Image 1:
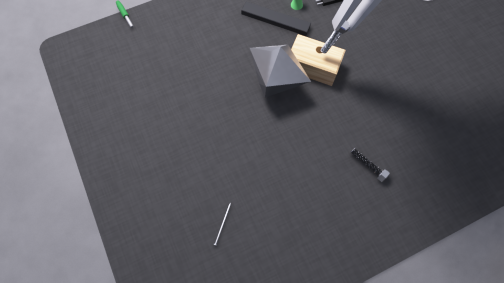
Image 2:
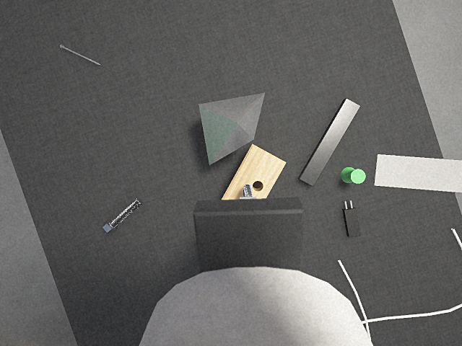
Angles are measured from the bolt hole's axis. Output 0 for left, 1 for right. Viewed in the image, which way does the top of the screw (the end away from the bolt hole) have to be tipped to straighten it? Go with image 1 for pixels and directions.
0

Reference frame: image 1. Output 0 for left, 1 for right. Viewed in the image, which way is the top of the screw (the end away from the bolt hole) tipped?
1

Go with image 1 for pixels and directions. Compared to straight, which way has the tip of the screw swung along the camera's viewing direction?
Toward the camera

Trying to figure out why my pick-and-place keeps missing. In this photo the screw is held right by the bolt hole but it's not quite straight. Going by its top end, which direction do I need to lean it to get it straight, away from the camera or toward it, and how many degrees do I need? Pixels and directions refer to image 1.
Toward the camera, 8°

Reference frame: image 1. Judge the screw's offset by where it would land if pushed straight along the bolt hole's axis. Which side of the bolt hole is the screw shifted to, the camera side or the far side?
The camera side, 8 mm.

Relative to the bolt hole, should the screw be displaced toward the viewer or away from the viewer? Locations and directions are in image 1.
Away from the viewer

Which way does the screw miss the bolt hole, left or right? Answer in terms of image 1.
right

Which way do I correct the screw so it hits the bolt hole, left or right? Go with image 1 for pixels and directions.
left
